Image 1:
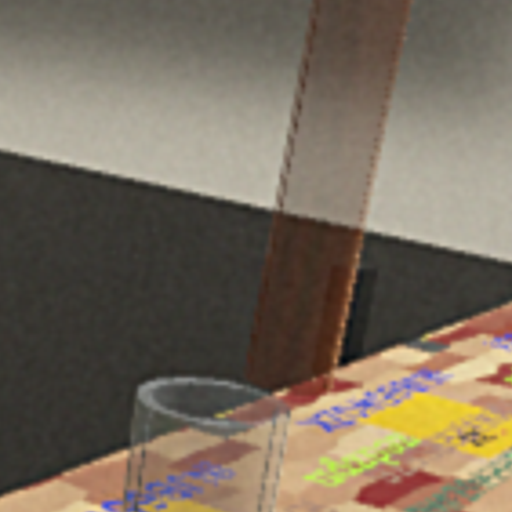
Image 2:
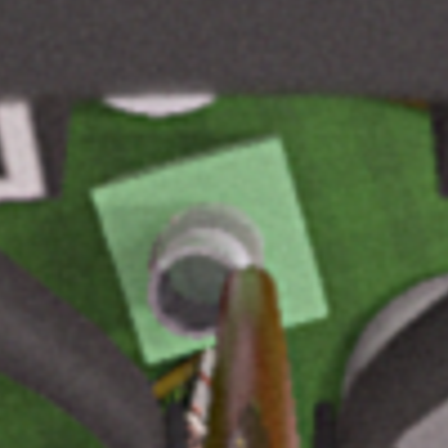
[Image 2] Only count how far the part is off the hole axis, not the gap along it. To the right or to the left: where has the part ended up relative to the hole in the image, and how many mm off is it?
To the right, 9.7 mm
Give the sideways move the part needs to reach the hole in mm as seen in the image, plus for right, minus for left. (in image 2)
-9.7 mm
